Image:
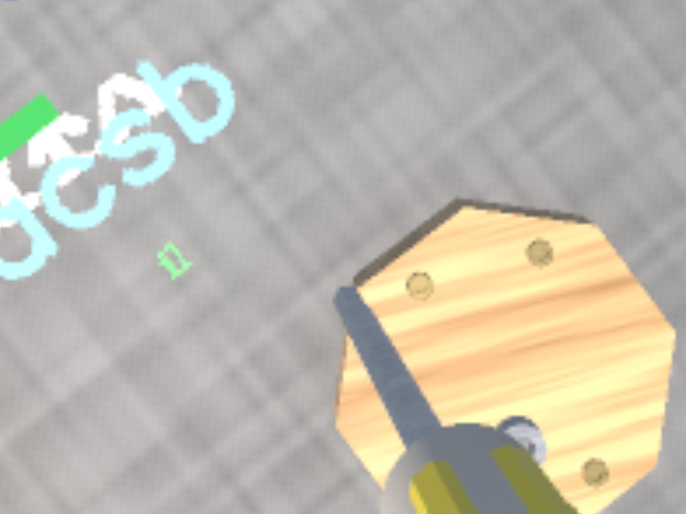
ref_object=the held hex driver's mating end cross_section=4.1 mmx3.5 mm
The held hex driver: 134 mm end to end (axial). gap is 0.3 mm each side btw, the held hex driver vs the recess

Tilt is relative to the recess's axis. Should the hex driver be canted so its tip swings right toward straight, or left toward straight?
Right
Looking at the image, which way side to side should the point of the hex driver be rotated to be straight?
Right
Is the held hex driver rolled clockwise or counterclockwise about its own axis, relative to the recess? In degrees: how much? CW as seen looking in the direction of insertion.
Can't tell exactly from this view: probably between 22° clockwise and 11° counterclockwise. I'd look again from closer, or from another side.
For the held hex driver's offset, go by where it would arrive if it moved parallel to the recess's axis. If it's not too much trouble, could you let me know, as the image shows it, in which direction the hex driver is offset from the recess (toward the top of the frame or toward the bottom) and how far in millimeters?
Toward the top of the frame, 30.0 mm
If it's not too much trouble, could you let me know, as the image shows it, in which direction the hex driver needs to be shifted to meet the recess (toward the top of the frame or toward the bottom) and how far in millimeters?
Toward the bottom of the frame, 30.0 mm
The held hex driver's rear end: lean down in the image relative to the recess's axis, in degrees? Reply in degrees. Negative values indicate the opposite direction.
3
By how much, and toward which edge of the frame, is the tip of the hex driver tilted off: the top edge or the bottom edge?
3° toward the top edge
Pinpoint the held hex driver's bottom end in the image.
(347,298)
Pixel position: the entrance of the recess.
(521,450)
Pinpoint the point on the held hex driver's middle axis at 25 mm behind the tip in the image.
(376,350)
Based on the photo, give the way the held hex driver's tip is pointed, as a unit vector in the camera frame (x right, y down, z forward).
[-0.19, -0.03, 0.98]
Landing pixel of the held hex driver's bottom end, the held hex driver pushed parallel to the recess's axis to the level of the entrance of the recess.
(341,260)
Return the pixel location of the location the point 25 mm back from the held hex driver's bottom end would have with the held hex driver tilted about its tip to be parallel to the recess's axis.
(353,341)
